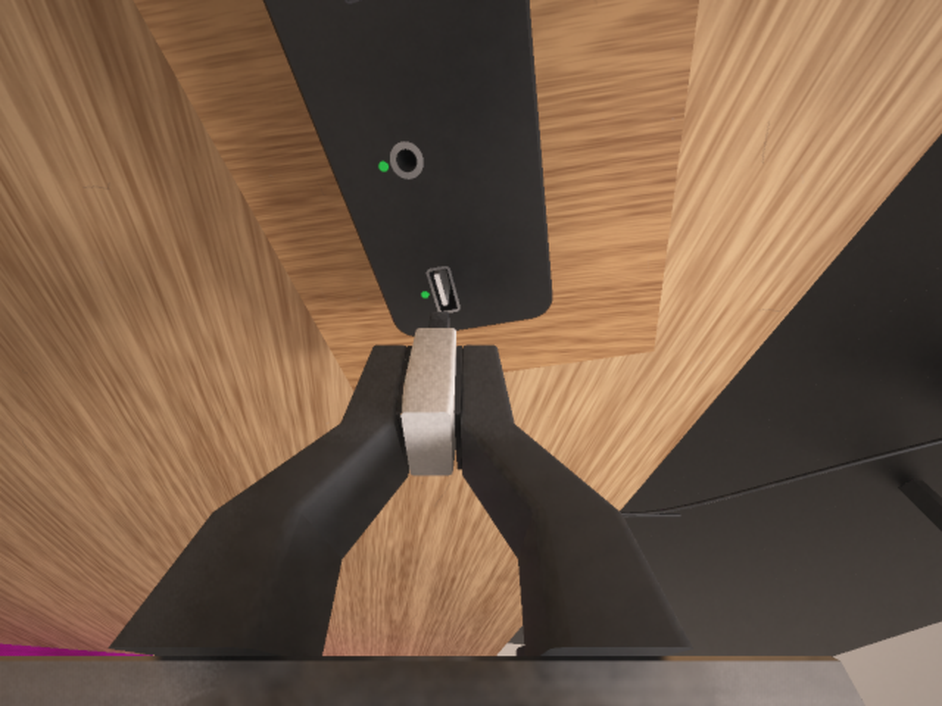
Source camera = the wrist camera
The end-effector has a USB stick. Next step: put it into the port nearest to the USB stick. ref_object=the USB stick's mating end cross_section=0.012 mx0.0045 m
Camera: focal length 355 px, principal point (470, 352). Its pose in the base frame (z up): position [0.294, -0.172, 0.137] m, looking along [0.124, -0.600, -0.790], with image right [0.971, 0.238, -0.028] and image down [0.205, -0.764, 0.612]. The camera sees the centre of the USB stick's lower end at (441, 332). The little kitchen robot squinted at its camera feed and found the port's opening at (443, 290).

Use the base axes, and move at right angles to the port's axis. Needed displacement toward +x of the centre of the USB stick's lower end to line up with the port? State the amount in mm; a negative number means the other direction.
-1.4
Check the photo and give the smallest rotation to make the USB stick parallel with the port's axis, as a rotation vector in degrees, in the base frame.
[3, -2, 0]
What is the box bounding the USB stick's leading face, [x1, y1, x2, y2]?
[430, 311, 450, 351]
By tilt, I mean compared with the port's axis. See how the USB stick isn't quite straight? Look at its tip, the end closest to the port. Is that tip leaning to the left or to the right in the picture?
Left
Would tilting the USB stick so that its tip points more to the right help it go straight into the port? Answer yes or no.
yes
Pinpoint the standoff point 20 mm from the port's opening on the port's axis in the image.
(436, 332)
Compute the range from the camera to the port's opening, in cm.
9.9 cm
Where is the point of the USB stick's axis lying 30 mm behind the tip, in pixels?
(431, 418)
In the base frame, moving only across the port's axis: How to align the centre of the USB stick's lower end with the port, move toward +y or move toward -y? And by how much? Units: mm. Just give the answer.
+y, 4.9 mm
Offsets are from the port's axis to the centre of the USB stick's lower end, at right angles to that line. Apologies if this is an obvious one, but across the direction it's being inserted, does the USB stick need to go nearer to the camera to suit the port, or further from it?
nearer
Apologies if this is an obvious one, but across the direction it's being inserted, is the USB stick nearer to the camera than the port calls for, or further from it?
further
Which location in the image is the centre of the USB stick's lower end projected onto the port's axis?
(439, 315)
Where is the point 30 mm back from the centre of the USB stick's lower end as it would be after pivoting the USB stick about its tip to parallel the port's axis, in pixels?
(425, 422)
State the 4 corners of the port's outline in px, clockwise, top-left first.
(428, 271), (447, 268), (458, 308), (440, 311)
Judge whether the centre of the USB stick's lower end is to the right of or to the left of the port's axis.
right
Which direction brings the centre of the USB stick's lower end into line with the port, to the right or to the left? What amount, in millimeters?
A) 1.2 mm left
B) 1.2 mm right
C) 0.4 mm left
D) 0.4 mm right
A
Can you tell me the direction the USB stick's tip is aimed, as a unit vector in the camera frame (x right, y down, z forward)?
[-0.01, -0.58, 0.82]
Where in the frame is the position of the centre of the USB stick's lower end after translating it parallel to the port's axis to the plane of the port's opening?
(445, 307)
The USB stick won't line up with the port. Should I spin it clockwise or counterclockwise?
Spin it 12° counterclockwise.
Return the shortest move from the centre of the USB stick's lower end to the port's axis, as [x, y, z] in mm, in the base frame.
[-1.4, 4.9, 0.0]
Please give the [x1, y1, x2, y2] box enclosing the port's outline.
[428, 268, 458, 311]
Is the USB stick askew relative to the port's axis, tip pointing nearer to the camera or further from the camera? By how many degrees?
further, 3°
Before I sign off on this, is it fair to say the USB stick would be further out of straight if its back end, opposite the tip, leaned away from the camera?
No
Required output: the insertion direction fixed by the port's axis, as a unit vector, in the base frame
[0.00, 0.00, -1.00]
